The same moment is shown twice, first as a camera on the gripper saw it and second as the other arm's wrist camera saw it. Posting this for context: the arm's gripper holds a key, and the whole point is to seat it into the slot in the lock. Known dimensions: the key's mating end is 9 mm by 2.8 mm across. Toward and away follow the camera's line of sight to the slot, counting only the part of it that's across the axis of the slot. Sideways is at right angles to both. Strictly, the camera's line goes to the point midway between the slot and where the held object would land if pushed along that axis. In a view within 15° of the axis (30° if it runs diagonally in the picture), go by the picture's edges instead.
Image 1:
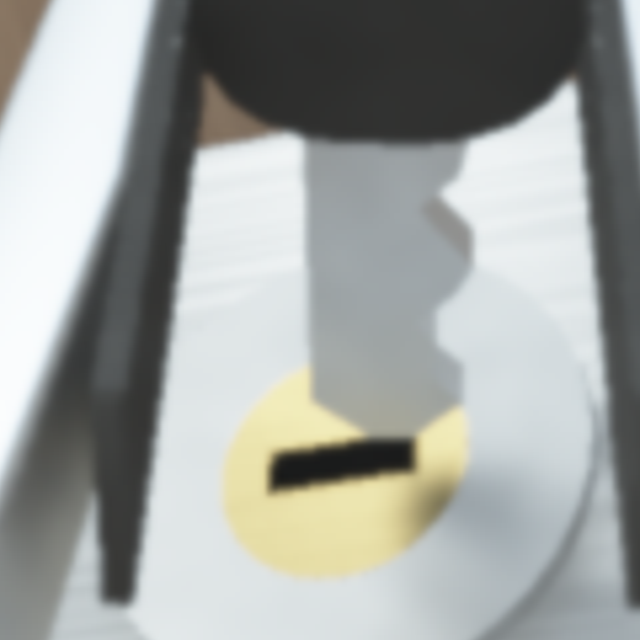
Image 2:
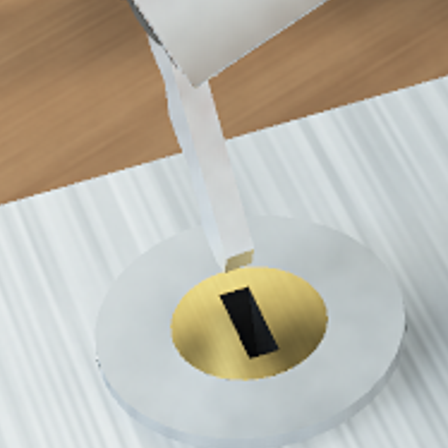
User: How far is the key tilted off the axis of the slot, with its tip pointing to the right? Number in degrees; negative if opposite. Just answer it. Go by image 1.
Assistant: -17
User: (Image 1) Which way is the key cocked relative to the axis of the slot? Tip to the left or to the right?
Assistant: Left
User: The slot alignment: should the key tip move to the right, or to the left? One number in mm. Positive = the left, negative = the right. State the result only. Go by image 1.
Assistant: 3.6
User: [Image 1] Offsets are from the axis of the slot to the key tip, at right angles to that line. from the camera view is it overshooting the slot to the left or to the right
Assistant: to the right
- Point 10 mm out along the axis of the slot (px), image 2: (239,245)
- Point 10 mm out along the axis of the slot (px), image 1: (286,363)
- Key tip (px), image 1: (391,417)
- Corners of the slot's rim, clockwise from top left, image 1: (269,451), (420,427), (419,473), (266,496)
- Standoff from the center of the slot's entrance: 4.0 mm
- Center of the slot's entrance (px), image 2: (249,322)
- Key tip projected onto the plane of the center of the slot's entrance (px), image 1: (412,456)
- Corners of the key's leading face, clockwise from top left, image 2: (216,262), (243,252), (252,263), (224,273)
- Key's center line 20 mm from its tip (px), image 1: (390,174)
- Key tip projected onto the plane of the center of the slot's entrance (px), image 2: (238,293)
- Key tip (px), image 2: (234,262)
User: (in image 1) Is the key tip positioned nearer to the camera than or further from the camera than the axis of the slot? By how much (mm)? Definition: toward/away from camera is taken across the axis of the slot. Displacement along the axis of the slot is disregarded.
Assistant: 2.1 mm nearer
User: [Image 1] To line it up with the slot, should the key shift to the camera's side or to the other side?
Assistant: the other side
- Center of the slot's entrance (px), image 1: (343,462)
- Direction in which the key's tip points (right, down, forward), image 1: [0.01, 0.78, 0.63]
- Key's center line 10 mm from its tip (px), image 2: (207,169)
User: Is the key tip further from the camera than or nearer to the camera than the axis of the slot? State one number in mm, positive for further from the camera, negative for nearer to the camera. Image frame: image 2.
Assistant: 4.1
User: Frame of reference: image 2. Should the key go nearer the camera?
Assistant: Yes
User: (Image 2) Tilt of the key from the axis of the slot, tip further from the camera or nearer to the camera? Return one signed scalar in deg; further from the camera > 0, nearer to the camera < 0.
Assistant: -16
